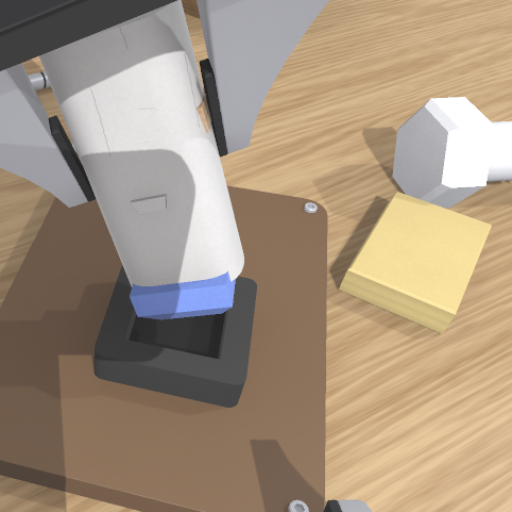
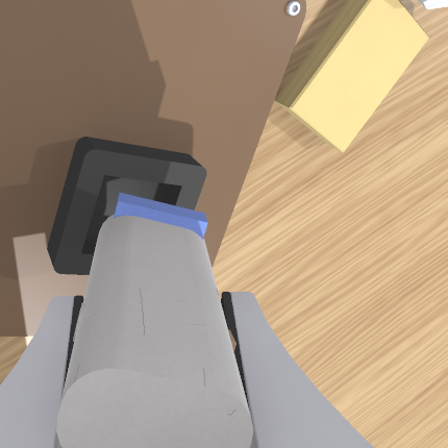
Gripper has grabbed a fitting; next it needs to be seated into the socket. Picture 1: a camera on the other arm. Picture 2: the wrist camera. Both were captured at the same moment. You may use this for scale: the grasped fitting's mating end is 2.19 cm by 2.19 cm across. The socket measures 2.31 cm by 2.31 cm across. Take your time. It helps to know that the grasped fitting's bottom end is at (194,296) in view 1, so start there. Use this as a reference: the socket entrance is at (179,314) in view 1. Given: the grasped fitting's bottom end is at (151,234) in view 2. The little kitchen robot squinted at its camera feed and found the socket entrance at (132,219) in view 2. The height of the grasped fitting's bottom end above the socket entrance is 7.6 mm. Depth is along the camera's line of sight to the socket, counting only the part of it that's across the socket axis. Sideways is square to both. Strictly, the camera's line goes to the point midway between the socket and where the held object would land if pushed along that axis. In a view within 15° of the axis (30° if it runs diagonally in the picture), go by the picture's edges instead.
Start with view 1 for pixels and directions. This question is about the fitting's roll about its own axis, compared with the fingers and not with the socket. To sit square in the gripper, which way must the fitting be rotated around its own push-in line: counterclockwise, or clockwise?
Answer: It must be rotated counterclockwise, by 16 degrees.
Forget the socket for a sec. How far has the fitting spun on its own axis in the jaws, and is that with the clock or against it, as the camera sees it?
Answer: 16 degrees with the clock
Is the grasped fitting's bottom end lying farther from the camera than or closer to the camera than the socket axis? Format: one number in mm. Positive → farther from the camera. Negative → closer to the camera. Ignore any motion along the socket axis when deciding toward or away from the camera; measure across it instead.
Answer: -0.2
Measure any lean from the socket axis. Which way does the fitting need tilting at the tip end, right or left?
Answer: Left
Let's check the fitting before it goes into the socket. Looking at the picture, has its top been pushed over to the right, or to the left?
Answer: Left
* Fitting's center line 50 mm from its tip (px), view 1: (131,101)
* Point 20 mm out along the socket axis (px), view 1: (190,255)
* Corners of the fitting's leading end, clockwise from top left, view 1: (170,280), (227,273), (221,313), (161,319)
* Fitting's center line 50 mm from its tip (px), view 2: (153,356)
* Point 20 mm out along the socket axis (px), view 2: (160,260)
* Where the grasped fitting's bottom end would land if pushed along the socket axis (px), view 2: (141,220)
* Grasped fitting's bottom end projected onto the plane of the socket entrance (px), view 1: (190,317)
